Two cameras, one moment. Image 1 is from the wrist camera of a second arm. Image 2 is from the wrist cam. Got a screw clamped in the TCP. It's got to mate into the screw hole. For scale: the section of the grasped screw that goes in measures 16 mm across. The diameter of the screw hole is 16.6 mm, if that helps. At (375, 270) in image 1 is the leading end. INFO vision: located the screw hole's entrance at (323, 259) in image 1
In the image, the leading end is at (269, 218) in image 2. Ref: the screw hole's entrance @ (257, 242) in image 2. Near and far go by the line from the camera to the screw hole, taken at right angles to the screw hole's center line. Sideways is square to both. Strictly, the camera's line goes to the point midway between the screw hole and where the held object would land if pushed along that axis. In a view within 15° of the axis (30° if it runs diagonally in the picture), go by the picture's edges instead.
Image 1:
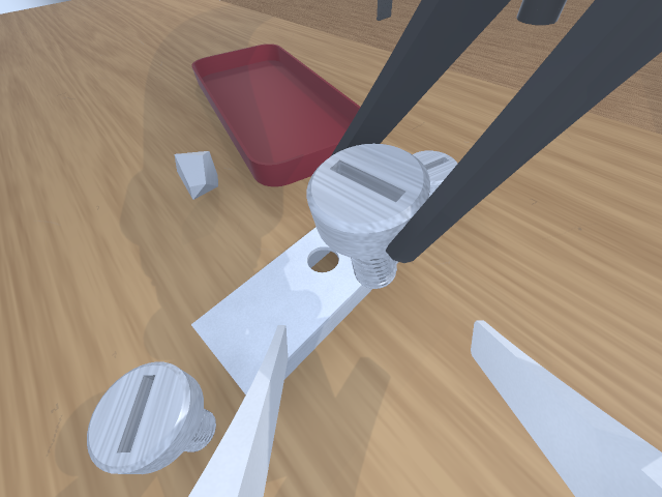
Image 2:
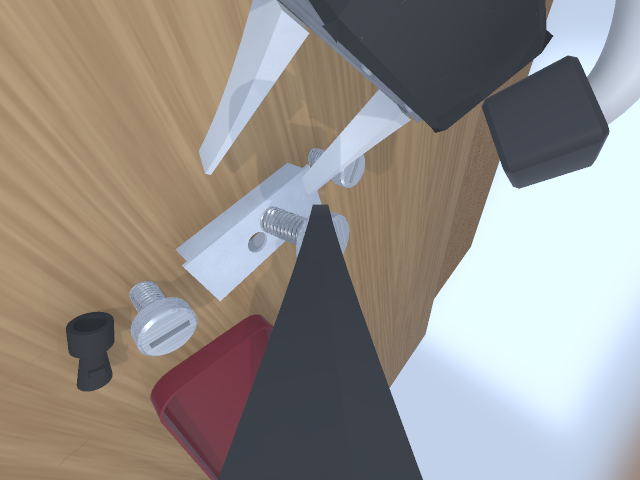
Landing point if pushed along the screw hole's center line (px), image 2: (241, 202)
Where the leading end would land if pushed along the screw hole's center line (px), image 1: (370, 307)

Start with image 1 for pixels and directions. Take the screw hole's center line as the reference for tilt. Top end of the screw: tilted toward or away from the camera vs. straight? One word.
toward

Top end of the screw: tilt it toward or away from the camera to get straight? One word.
away

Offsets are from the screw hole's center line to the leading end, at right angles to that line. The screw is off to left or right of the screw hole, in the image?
Right

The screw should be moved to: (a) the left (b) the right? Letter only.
a
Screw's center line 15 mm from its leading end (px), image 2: (289, 226)

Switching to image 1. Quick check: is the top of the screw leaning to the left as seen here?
Yes.
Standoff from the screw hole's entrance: 29.6 mm
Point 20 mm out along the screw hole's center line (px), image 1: (319, 233)
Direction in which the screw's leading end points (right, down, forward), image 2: [-0.81, -0.32, 0.49]

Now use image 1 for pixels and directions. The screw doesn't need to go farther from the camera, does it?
Yes, it does.

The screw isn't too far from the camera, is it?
No, it isn't.
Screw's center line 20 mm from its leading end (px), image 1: (371, 239)
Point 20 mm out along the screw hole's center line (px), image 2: (274, 254)
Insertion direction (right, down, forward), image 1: [0.05, 0.62, 0.78]
